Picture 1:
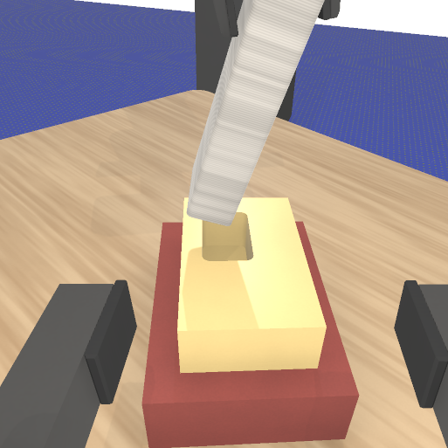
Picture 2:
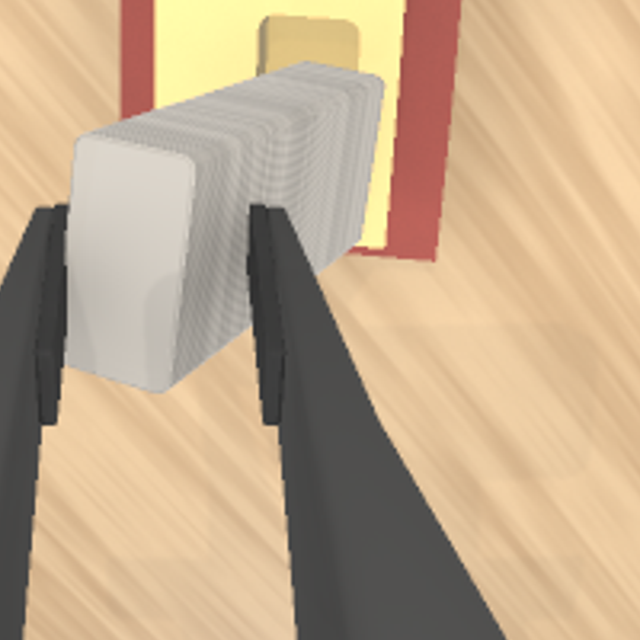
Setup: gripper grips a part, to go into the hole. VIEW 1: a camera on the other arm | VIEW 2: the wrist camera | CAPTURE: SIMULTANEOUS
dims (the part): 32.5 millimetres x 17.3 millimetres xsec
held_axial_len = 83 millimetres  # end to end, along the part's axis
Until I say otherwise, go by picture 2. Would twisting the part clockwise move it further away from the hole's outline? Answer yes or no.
Yes
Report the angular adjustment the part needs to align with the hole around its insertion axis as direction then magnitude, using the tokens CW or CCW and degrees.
CCW 3
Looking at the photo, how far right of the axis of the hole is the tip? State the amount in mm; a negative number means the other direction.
7
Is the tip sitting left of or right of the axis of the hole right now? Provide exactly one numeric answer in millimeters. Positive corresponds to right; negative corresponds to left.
7
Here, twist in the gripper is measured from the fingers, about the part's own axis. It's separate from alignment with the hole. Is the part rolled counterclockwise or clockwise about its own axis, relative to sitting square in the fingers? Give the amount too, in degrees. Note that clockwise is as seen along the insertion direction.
Clockwise, 7°
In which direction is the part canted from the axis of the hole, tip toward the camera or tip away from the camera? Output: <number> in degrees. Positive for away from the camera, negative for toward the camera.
6
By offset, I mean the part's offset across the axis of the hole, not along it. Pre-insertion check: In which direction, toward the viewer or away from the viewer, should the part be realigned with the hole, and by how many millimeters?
Toward the viewer, 3 mm
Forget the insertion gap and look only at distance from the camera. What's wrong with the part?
Too far from the camera.
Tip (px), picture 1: (210, 195)
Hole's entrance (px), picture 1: (226, 234)
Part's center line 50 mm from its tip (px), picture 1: (252, 77)
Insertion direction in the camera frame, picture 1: [-0.04, 0.79, 0.62]
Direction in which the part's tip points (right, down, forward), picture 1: [-0.32, 0.66, 0.68]
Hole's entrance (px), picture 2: (305, 102)
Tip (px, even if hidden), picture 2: (330, 152)
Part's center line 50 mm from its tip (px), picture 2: (223, 211)
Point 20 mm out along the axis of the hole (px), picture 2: (296, 137)
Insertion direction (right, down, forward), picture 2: [0.19, -0.41, 0.89]
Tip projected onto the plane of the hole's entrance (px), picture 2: (336, 123)
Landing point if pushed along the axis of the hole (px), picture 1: (210, 229)
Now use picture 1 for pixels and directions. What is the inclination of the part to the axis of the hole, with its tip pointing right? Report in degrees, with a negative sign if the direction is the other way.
-16
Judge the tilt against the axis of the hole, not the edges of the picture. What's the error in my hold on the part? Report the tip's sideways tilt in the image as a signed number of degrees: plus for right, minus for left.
-16°
